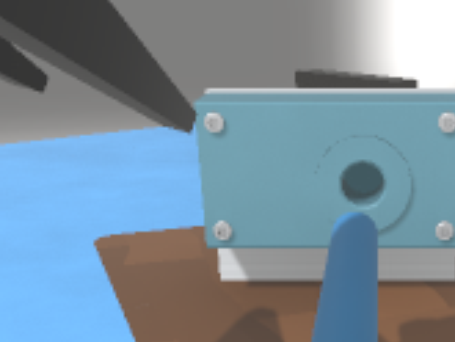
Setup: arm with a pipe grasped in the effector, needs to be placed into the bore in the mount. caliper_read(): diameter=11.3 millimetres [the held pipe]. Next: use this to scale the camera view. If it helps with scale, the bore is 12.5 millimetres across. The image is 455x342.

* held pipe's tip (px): (354, 234)
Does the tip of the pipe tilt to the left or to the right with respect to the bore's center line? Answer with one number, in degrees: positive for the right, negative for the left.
0
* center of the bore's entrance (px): (363, 185)
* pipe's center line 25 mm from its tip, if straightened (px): (352, 264)
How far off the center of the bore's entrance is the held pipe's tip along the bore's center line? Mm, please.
Unclear when looking along the axis: roughly 31 to 57 mm. A look from the side would help.
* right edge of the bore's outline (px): (384, 185)
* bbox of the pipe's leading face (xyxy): [332, 211, 377, 256]
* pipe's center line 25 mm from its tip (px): (352, 264)
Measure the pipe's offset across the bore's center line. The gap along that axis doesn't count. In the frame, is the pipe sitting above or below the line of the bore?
Below
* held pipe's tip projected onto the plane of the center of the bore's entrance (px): (358, 194)
